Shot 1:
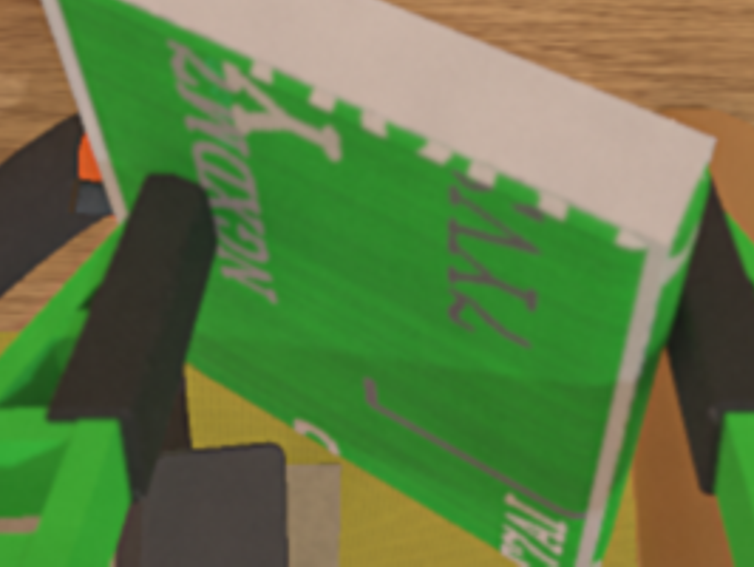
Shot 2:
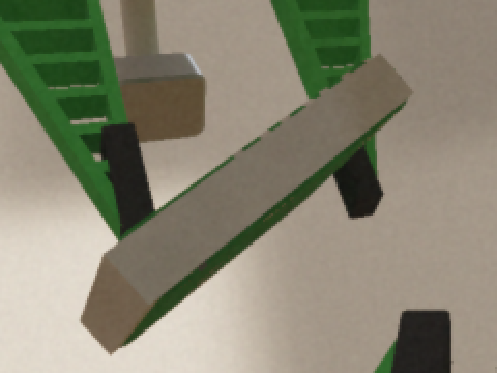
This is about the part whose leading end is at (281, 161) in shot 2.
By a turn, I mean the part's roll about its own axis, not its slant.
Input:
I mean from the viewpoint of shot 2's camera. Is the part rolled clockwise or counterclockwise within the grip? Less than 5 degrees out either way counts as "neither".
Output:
Counterclockwise

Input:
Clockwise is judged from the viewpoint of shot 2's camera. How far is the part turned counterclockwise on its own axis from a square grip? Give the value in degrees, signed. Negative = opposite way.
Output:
+29

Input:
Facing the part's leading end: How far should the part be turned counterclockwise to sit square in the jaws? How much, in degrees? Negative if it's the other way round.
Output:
-29

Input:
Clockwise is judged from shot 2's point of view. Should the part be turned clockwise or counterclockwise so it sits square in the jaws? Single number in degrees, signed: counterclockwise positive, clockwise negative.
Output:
-29
